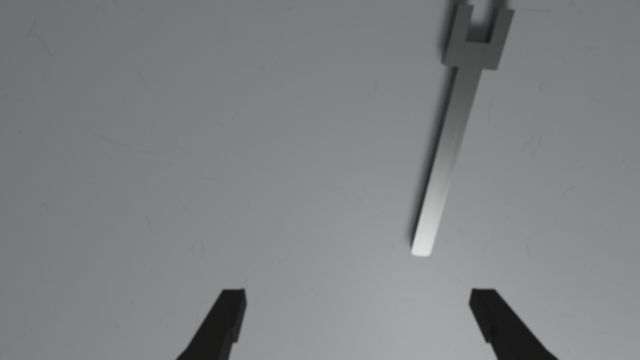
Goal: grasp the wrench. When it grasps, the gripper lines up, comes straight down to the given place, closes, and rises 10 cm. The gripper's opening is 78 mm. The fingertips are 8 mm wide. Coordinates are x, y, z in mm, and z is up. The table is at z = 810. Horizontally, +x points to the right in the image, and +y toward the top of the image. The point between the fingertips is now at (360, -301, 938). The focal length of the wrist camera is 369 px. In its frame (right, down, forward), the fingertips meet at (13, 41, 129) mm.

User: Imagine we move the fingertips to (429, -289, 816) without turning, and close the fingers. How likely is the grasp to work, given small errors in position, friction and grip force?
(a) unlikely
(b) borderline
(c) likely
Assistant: b
